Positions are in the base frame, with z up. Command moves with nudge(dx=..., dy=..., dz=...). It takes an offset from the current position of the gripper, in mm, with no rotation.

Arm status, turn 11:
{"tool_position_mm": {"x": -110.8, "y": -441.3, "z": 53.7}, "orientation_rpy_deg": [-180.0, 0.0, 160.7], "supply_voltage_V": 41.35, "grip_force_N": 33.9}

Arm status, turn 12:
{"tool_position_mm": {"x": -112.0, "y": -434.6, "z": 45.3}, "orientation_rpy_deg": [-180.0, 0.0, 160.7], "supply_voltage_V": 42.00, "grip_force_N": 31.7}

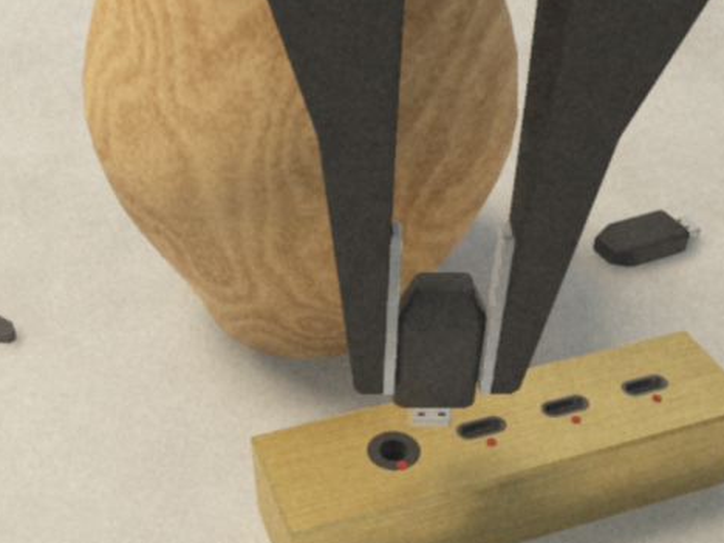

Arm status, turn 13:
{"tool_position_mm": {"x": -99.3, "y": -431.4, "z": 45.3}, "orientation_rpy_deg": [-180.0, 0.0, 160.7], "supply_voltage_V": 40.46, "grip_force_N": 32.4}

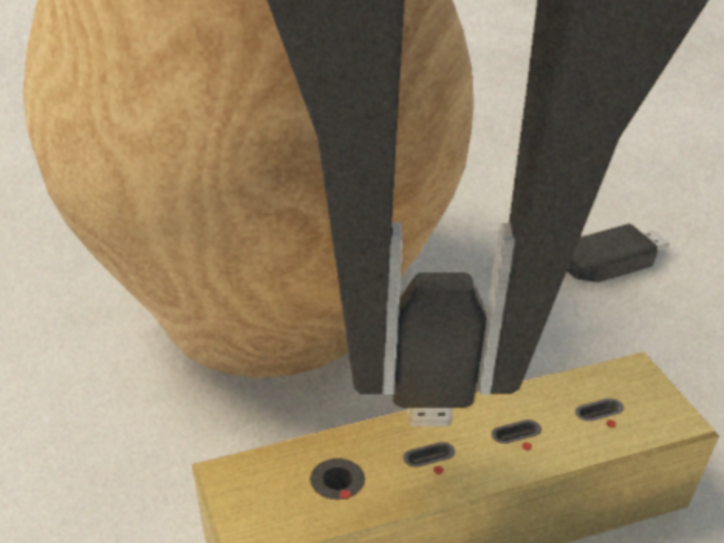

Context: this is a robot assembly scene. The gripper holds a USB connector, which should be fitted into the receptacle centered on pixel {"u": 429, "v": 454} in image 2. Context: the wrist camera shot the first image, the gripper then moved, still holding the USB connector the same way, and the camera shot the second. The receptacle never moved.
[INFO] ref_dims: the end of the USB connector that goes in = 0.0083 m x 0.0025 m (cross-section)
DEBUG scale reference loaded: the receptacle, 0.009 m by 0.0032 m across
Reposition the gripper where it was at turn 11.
nudge(dx=-11.5, dy=-9.9, dz=8.4)
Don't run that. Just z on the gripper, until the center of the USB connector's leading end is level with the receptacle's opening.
nudge(dx=0.0, dy=0.0, dz=-10.8)
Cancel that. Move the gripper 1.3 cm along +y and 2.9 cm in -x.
nudge(dx=-29.0, dy=13.0, dz=0.0)
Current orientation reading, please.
[-180.0, 0.0, 160.7]
